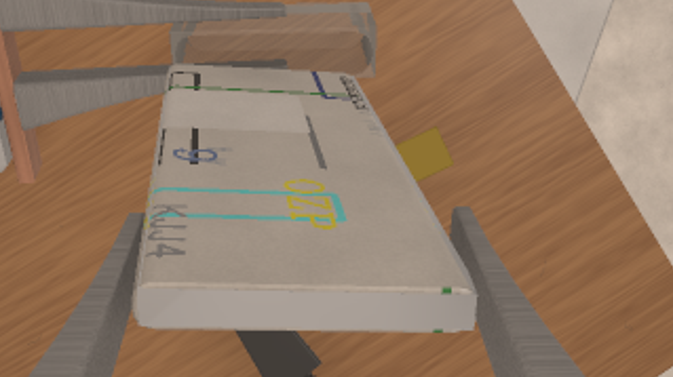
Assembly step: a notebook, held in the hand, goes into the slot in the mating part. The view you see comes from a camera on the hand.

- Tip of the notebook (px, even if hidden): (261, 82)
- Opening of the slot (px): (273, 55)
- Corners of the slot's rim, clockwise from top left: (173, 36), (372, 31), (370, 74), (178, 78)
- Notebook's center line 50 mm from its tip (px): (273, 139)
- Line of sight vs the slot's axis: 18°
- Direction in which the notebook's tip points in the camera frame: [-0.09, -0.48, 0.87]
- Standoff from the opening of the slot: 11 mm
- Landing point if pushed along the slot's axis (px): (262, 71)
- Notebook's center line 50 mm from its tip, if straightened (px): (254, 146)

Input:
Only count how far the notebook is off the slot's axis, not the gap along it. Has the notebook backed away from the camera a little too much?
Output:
Yes

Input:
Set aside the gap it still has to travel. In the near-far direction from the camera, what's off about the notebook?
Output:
It's too far from the camera.

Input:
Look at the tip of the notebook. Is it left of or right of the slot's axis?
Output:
Left

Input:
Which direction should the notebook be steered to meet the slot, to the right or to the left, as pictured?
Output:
It should be steered to the right.

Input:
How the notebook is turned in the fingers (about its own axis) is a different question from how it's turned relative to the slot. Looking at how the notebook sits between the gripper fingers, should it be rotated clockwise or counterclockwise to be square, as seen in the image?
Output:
Counterclockwise

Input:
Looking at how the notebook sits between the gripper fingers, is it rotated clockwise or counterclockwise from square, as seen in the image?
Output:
Clockwise

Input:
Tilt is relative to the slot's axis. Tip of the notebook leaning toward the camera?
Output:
No

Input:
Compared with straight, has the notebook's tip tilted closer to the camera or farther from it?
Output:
Farther from the camera.

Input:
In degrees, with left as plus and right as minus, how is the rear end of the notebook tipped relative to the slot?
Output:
-5°

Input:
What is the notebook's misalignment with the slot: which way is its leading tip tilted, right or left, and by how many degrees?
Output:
Left, 5 degrees

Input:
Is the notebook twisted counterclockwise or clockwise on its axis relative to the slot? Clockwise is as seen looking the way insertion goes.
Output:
Clockwise

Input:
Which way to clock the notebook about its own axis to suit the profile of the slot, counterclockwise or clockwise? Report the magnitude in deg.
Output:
Counterclockwise, 6°
